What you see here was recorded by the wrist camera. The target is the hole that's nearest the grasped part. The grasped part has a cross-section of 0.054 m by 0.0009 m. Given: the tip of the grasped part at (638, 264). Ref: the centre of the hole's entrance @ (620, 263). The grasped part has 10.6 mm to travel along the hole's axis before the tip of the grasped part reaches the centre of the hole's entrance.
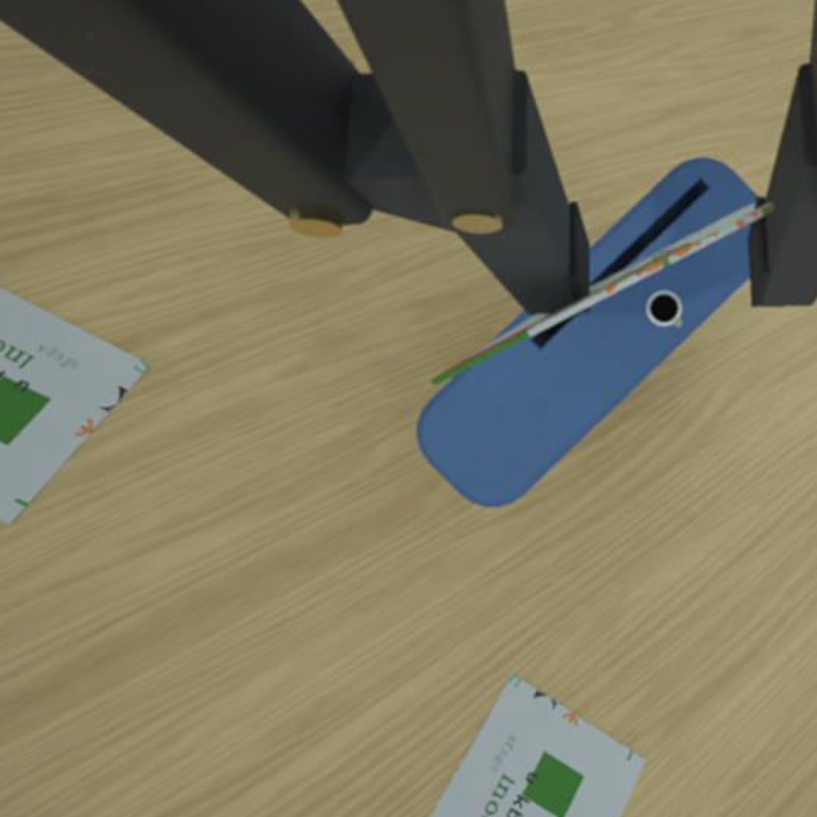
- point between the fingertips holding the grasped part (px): (669, 275)
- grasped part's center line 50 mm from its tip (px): (634, 271)
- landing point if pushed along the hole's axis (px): (639, 267)
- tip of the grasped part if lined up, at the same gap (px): (619, 259)
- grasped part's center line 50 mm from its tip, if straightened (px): (635, 244)
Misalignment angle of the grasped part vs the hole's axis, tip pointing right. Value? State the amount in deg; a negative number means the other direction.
0.2
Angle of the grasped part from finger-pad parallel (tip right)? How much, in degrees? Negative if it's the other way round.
-1.4
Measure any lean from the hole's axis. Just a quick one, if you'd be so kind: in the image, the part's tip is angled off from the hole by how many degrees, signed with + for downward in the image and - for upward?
-5.2°
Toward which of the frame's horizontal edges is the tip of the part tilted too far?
Toward the top edge
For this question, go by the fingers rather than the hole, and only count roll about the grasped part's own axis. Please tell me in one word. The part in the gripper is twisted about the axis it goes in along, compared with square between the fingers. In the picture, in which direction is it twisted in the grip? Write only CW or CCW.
CCW
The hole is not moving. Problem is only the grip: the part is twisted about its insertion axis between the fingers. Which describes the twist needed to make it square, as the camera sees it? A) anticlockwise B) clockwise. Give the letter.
B
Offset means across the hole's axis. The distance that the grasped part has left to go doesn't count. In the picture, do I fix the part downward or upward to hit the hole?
Fix it upward in the picture.
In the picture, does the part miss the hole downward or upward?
It misses downward in the picture.
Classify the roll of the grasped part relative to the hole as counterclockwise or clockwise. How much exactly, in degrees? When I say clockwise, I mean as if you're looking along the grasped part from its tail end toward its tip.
clockwise, 16.3°
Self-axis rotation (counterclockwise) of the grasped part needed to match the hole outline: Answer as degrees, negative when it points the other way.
16.3
